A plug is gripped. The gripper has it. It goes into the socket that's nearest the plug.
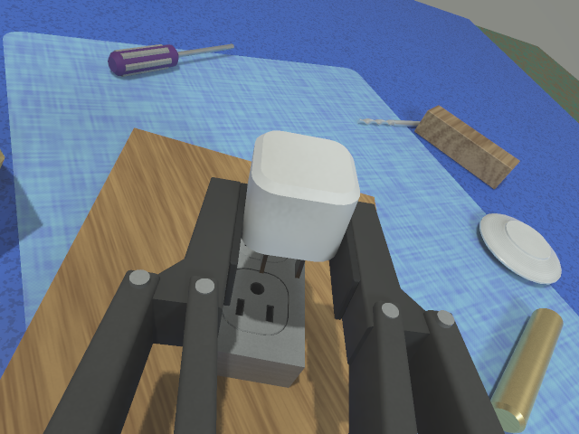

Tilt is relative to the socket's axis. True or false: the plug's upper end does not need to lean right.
false
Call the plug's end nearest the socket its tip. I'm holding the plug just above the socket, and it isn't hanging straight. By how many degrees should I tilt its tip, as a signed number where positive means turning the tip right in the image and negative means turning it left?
-8°
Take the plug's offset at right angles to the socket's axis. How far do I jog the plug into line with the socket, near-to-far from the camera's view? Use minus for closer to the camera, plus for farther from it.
+3.5 mm
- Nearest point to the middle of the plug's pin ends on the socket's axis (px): [280, 251]
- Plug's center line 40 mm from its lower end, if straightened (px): [320, 178]
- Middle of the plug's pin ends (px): [279, 258]
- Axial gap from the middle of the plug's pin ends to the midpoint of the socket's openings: 3.28 cm
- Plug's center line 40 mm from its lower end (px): [304, 169]
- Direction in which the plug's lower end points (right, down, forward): [-0.21, 0.74, 0.65]
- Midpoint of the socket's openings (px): [256, 299]
